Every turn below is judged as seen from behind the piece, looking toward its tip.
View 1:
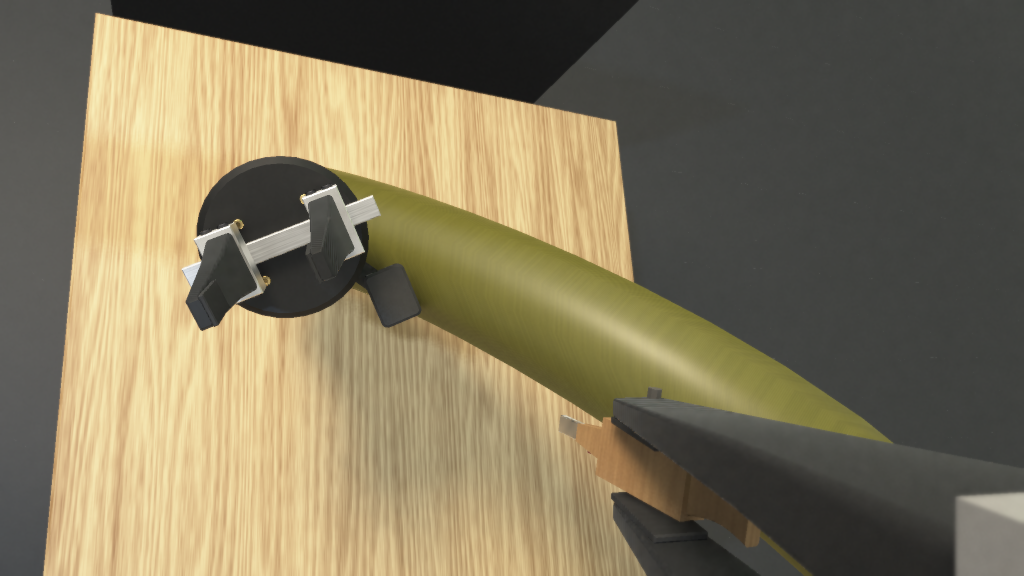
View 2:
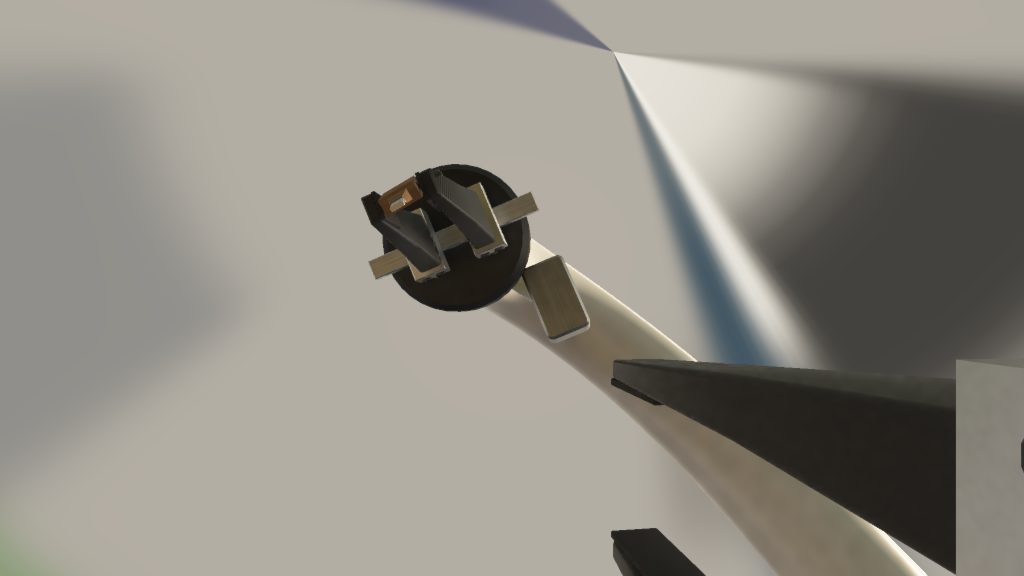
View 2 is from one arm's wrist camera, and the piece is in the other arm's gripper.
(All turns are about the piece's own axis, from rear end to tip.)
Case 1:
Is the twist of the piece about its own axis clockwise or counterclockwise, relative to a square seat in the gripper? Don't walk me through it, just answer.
Clockwise
